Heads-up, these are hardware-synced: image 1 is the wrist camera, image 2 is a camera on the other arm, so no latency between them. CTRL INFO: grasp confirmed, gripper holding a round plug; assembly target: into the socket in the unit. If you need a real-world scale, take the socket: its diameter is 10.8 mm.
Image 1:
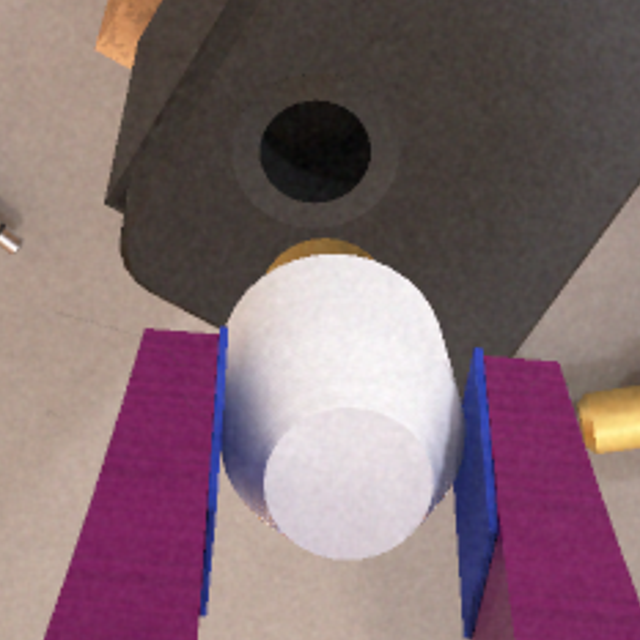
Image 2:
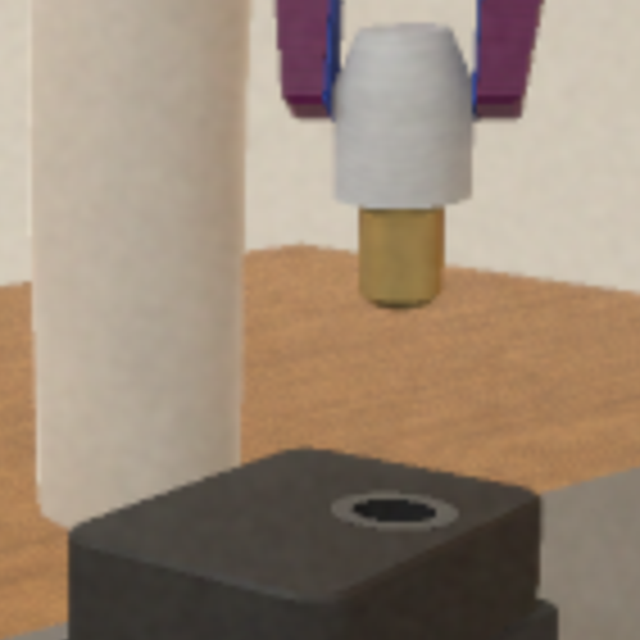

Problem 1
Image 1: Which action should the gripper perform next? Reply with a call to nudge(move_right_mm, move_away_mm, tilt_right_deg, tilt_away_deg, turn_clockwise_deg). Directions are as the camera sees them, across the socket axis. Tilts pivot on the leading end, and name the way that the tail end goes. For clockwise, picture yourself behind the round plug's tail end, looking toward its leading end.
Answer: nudge(0.1, -1.5, -1, 5, 0)
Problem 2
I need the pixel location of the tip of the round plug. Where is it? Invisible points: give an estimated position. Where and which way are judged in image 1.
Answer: (323, 291)
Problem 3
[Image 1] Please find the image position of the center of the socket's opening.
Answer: (315, 152)
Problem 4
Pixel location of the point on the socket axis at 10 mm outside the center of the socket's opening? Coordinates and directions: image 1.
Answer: (317, 192)
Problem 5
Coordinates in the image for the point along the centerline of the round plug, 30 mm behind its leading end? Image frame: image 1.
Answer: (344, 452)
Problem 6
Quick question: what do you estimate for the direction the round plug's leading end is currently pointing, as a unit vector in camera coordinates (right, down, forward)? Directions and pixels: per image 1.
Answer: [0.03, -0.28, 0.96]
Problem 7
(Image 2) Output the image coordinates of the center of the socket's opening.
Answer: (393, 510)
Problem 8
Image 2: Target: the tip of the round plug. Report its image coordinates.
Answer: (400, 302)
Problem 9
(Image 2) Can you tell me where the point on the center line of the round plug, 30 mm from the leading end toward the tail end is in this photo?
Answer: (403, 66)
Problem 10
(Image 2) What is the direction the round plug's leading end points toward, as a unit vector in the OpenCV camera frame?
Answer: [0.07, 0.95, 0.30]
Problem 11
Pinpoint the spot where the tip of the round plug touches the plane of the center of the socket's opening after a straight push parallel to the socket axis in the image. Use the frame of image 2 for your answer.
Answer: (393, 507)
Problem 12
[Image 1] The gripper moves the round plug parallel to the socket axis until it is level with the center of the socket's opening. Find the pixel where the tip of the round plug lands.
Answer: (315, 166)
